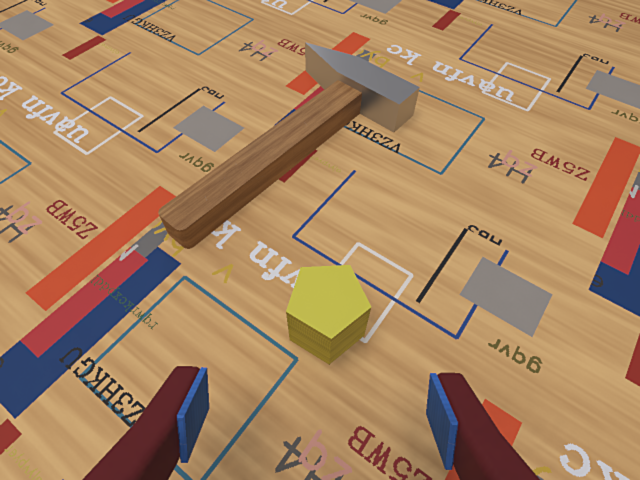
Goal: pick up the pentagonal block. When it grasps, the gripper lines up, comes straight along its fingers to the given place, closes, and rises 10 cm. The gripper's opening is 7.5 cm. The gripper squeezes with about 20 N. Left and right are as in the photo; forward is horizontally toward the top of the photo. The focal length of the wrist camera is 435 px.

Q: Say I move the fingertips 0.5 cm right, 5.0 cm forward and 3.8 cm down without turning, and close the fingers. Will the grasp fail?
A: No.

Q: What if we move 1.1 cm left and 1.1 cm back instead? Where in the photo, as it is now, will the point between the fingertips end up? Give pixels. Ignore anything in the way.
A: (285, 425)

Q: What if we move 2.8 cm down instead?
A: (317, 410)
